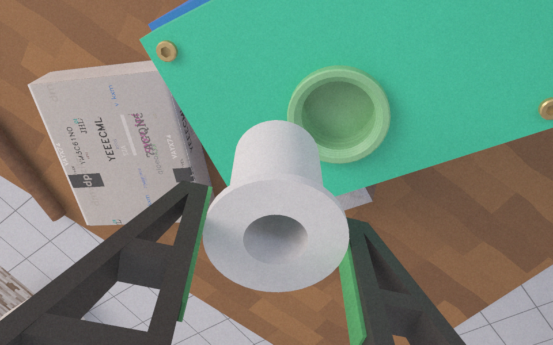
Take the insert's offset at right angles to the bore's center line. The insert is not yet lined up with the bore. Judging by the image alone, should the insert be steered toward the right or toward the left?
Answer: Toward the right
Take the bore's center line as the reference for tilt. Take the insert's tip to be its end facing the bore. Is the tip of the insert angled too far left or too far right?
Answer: Too far left
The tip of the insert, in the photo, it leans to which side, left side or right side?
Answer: left
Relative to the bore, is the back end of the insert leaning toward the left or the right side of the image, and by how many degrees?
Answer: Toward the right side, 8.3 degrees
